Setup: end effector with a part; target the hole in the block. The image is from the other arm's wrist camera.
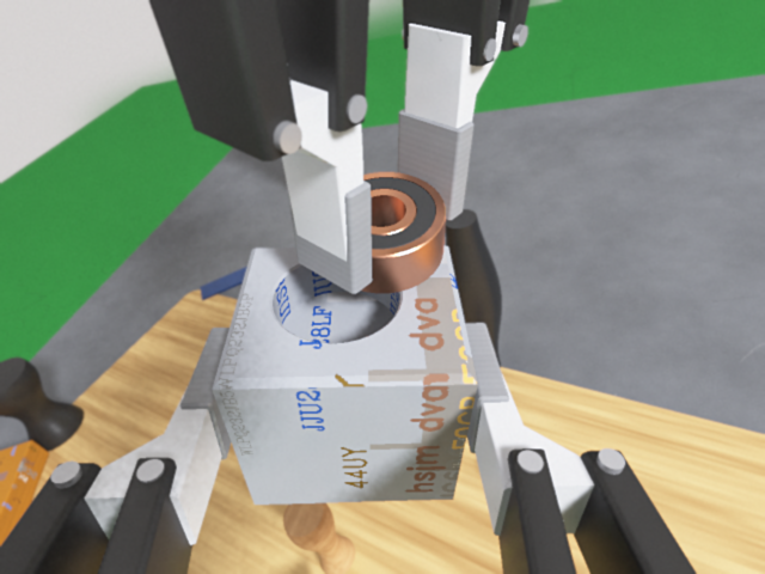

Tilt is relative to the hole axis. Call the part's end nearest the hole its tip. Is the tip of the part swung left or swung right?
It's swung right.
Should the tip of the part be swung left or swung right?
It should be swung left.
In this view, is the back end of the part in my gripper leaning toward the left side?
Yes
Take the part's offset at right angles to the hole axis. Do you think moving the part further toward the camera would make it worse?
No
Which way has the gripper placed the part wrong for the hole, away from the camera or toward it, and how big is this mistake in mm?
Away from the camera, 15.1 mm.
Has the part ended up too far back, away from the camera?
Yes
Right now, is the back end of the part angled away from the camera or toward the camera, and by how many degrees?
Toward the camera, 9 degrees
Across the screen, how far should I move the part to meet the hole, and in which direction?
13.2 mm to the left
